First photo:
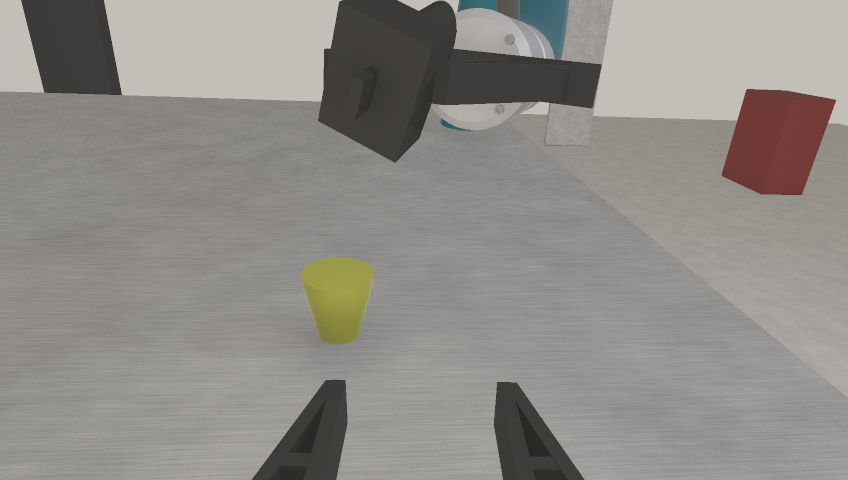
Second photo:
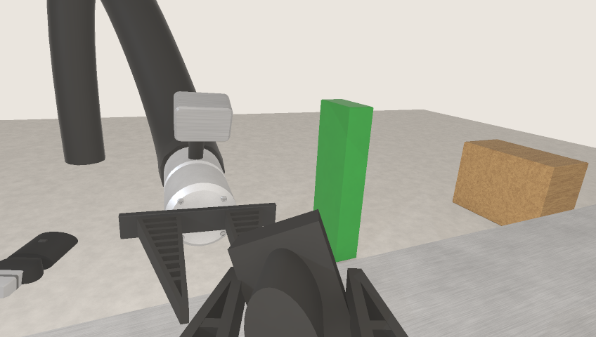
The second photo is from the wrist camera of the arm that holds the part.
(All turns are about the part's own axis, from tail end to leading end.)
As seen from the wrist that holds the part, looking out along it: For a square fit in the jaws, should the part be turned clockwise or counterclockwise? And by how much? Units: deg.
clockwise, 19.1 degrees
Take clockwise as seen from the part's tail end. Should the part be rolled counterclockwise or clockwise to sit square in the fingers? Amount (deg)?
clockwise, 19.1 degrees
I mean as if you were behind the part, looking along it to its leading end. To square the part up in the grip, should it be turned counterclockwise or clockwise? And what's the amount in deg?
clockwise, 19.1 degrees
